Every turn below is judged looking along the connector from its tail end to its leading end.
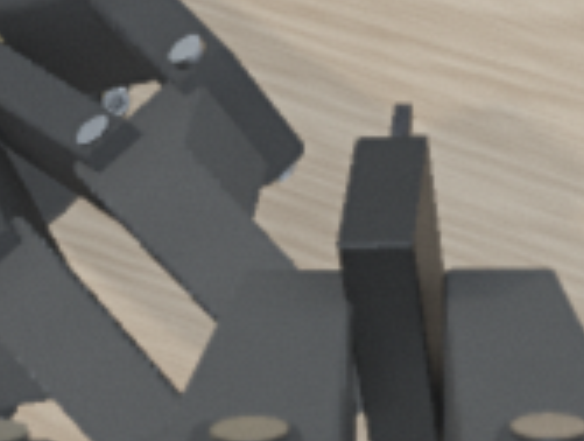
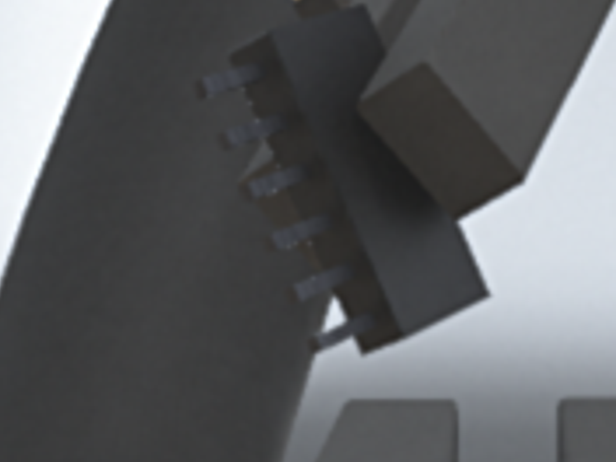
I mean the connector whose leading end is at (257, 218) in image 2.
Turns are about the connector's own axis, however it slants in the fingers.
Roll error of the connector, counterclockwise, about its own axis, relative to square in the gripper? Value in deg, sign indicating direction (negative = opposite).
6
